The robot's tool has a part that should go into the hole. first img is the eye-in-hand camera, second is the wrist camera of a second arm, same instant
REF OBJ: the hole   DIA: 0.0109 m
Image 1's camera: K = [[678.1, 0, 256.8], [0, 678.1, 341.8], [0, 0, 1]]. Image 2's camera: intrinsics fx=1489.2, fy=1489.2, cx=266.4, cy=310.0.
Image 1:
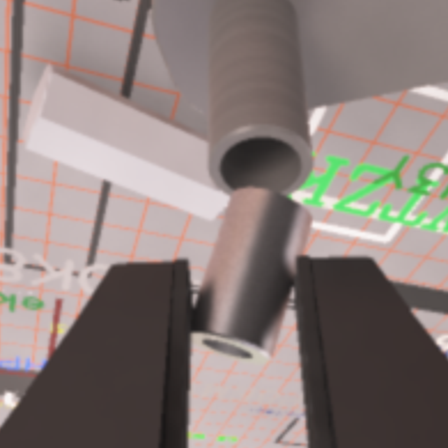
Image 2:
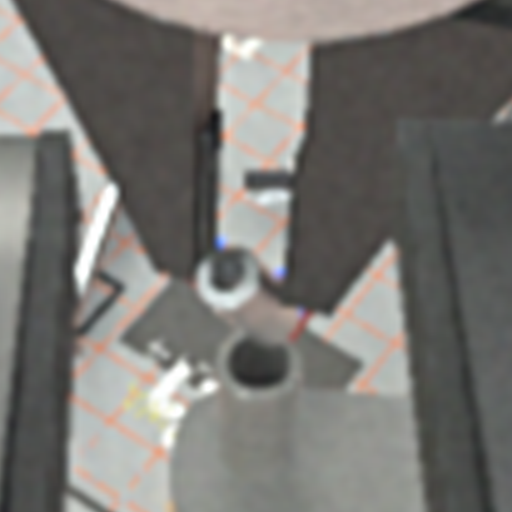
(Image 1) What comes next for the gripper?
Tilt the part's back end 19 degrees to the right and 16 degrees toward the viewer, pivoting on its tip. Move the part 1.0 mm to the left and 3.0 mm away from the viewer. Then push it straight in.
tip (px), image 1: [271, 210]
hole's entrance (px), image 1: [260, 168]
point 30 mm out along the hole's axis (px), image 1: [271, 367]
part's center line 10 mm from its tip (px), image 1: [247, 286]
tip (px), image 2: [270, 315]
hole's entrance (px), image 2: [258, 362]
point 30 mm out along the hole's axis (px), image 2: [262, 258]
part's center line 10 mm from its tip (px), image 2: [247, 293]
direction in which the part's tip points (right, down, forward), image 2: [0.37, 0.34, 0.86]
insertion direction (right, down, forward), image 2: [-0.02, 0.55, 0.84]
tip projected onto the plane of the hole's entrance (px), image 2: [269, 348]
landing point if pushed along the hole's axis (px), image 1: [267, 150]

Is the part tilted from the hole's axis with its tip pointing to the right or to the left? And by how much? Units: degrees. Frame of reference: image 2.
22 degrees right

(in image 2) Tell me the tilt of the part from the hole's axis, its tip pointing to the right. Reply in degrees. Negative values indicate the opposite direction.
22
